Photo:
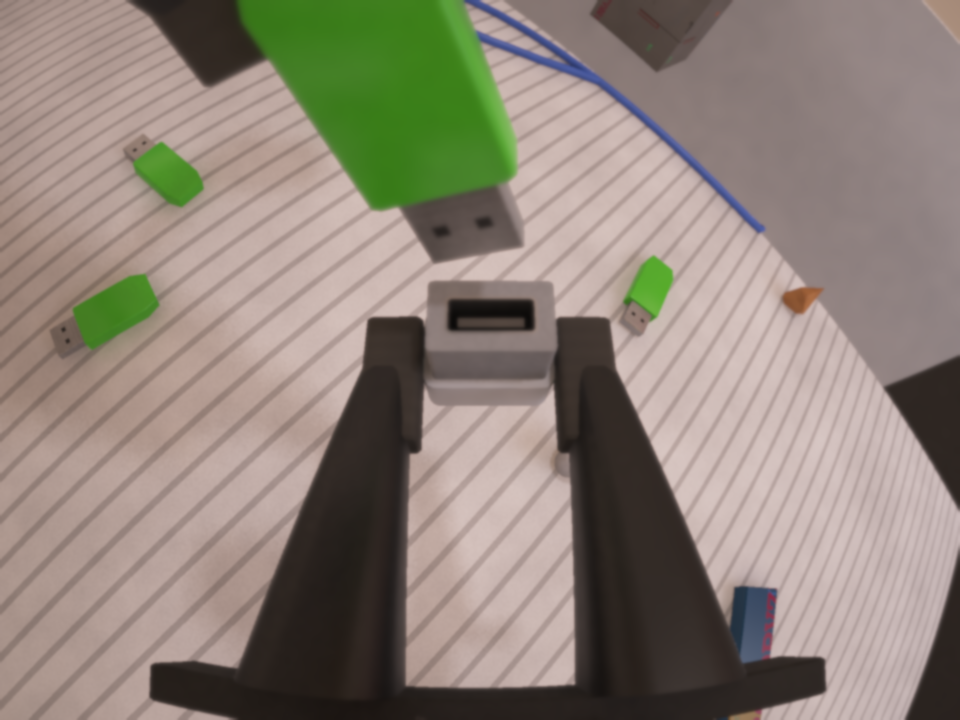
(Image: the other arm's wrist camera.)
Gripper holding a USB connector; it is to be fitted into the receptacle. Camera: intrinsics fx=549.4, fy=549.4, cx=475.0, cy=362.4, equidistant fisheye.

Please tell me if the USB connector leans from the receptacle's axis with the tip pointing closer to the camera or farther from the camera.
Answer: Closer
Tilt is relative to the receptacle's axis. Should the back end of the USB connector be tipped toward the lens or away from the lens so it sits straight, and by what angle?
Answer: Toward the lens, 9.4°
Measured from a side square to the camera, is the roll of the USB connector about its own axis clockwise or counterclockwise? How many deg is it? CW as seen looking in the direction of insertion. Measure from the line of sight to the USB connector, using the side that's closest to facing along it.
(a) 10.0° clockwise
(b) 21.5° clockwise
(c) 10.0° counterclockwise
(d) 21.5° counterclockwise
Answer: b
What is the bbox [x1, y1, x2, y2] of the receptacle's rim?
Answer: [446, 298, 535, 331]
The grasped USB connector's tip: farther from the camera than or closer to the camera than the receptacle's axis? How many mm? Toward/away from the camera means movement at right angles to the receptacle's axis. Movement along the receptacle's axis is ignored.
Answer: Farther, 4.0 mm
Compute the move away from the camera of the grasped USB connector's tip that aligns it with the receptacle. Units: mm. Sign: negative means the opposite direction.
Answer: -4.0
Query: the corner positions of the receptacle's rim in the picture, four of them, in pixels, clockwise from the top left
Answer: (447, 298), (534, 298), (535, 331), (446, 331)
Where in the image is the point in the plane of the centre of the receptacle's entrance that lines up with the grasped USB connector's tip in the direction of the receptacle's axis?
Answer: (478, 290)
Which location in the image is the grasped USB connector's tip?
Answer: (478, 243)
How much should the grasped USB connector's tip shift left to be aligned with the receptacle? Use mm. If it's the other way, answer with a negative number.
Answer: -2.0
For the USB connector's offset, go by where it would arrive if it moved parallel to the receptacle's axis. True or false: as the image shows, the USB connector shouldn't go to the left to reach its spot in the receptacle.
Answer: True
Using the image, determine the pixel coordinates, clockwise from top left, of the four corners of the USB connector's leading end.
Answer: (436, 239), (524, 222), (525, 248), (433, 265)
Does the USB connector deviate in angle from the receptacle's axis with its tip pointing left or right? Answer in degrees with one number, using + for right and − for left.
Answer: 19.2
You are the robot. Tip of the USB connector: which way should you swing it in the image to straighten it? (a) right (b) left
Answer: b
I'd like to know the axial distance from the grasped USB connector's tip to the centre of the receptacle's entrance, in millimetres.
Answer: 12.9 mm
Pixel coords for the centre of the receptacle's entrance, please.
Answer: (491, 314)
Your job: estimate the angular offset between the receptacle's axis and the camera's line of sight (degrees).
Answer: 24.8°
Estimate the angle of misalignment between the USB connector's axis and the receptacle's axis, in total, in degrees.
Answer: 21.3°
